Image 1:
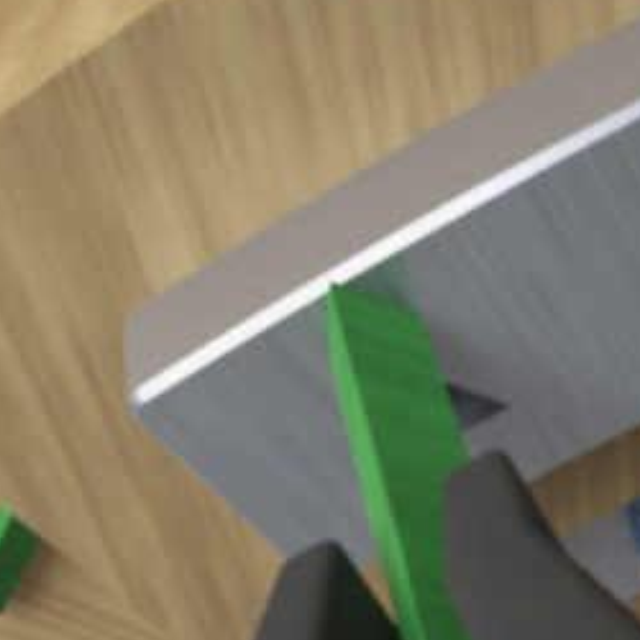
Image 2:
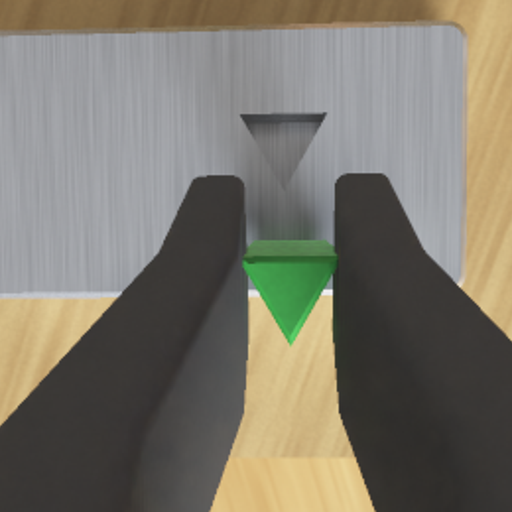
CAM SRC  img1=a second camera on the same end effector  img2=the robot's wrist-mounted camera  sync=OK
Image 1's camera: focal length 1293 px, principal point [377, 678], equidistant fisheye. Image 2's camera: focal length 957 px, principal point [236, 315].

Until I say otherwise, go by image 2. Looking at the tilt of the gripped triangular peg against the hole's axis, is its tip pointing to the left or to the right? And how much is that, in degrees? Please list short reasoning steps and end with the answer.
Tip at [290, 260]
50 mm back along its center line: [290, 284]
If it were straight, that would be at [293, 278]
The difference has a component of 3.3 px to the left
At about 8.85 px/mm, that's 3.3 / 8.85 = 0.4 mm
Its back end leans asin(0.4 / 50) = 0° that way
=> 0 degrees
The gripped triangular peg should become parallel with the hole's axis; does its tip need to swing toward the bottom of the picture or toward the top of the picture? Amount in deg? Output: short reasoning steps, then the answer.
Tip at [290, 260]
50 mm back along its center line: [290, 284]
If it were straight, that would be at [293, 278]
The difference has a component of 6.6 px toward the bottom of the picture
At about 8.82 px/mm, that's 6.6 / 8.82 = 0.7 mm
Its back end leans asin(0.7 / 50) = 1° that way, so its tip points toward the top of the picture
=> down, 1 degree
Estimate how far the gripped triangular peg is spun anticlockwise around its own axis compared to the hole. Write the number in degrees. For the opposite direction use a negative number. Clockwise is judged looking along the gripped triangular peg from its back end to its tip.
0
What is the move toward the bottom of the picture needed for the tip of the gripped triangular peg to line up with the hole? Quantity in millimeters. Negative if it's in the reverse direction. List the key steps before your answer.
Tip at [290, 260], hole at [283, 139]
Gap along the axis ≈ 0.2 mm
Pushed straight in, it lands at [290, 260]
Its miss has a component of 121.1 px toward the bottom of the picture
Scale that way ≈ 6.13 px/mm
Offset = 121.1 / 6.13 = 19.8 mm
=> -19.8
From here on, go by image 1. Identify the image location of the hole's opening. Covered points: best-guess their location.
[446, 413]
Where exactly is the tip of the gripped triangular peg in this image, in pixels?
[358, 314]
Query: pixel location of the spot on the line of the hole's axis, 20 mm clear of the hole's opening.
[484, 531]
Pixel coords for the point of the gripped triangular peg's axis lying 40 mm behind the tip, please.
[433, 576]
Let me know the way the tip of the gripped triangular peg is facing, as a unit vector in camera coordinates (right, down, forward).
[-0.18, -0.78, 0.60]
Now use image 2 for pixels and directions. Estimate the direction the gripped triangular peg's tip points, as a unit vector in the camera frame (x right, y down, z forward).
[0.06, -0.11, 0.99]
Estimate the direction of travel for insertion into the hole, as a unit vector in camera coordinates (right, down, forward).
[0.05, -0.10, 0.99]
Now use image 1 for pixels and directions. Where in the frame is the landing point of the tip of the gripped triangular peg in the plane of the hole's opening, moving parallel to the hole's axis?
[357, 313]
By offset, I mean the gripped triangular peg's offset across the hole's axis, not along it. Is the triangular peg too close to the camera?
Yes.
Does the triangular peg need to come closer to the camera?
No.
